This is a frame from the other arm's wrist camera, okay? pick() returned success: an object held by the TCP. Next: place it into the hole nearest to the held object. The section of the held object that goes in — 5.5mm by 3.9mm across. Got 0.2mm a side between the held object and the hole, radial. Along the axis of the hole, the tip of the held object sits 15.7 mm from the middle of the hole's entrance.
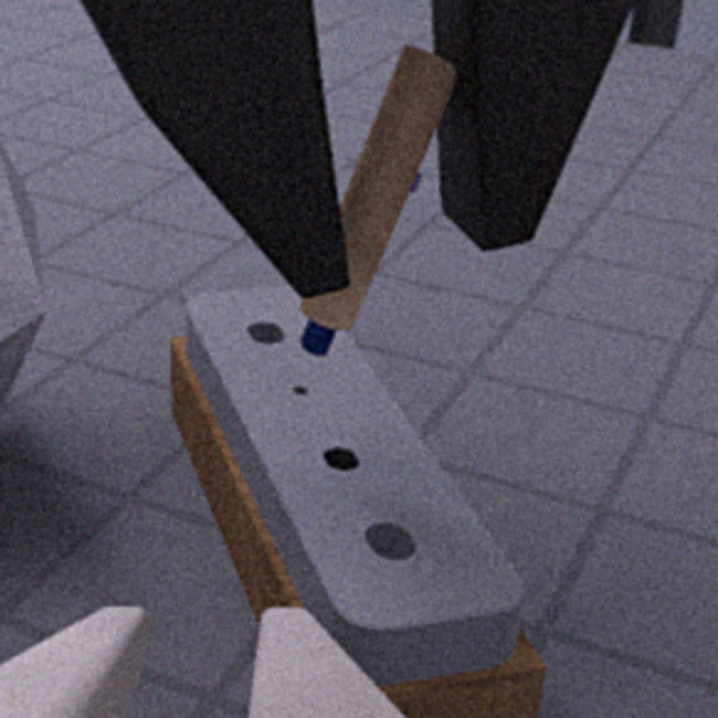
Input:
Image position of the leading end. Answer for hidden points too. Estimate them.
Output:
x=313, y=348
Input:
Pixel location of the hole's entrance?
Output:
x=341, y=458
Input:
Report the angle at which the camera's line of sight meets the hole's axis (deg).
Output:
58
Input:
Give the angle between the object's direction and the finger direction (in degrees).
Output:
30
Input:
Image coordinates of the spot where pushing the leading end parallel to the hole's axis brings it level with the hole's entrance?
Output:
x=307, y=443
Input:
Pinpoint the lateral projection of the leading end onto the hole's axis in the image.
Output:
x=348, y=362
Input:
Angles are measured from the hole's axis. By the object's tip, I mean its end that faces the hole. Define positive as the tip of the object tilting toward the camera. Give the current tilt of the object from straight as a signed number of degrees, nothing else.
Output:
7
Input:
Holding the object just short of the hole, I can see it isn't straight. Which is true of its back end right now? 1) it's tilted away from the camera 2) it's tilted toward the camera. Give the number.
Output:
1
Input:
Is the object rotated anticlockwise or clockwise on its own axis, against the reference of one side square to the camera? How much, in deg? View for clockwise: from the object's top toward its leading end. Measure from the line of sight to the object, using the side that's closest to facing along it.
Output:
Can't tell exactly from this view: probably between 10° clockwise and 18° anticlockwise. A closer look or another angle would help.
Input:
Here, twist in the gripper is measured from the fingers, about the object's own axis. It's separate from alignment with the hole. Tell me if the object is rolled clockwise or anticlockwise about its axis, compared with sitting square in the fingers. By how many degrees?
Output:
Unclear from this view: somewhere between 24° clockwise and 5° anticlockwise. I'd look again from closer, or from another side.
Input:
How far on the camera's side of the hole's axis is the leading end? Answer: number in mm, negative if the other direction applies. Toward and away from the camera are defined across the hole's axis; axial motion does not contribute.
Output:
-4
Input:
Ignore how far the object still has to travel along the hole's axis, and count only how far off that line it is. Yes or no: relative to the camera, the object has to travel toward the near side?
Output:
Yes
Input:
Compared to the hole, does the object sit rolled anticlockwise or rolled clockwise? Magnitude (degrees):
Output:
Unclear from this view: probably between 30° clockwise and 2° clockwise. A closer look or another angle would help.
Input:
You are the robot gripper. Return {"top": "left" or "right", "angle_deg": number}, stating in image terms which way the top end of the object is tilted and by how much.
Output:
{"top": "right", "angle_deg": 18}
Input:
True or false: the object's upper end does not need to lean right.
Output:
true
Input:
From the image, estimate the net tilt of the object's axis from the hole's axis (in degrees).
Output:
19
